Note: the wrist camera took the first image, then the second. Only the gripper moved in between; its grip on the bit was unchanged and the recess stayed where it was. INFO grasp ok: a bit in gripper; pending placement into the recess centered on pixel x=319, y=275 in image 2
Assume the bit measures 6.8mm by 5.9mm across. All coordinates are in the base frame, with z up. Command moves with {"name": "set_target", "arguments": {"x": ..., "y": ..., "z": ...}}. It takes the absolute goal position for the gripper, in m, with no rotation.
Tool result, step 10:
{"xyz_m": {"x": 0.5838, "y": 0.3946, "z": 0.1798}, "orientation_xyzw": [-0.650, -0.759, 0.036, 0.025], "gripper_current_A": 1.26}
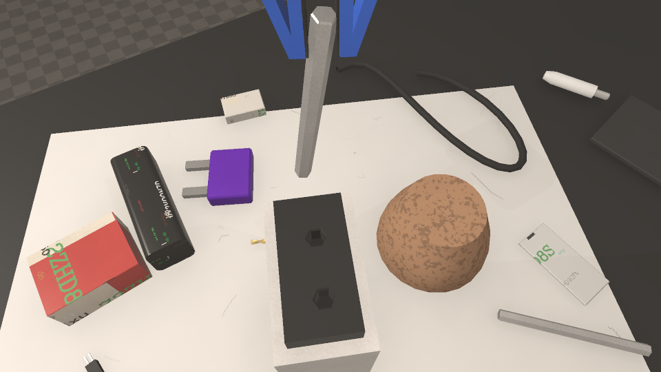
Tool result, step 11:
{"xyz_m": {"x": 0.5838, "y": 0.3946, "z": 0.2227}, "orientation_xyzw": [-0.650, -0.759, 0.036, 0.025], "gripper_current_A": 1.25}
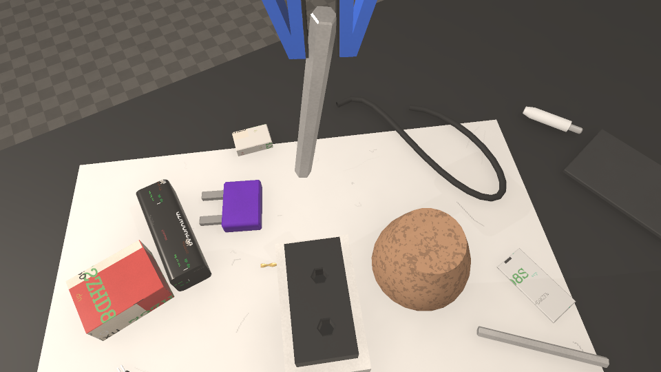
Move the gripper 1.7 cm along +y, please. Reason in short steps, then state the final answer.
Now at {"x": 0.5838, "y": 0.3946, "z": 0.2227}
Move by {"x": 0.0000, "y": 0.0170, "z": 0.0000}
x: 0.5838 + 0.0000 = 0.5838
y: 0.3946 + 0.0170 = 0.4116
z: 0.2227 + 0.0000 = 0.2227
Answer: {"name": "set_target", "arguments": {"x": 0.5838, "y": 0.4116, "z": 0.2227}}
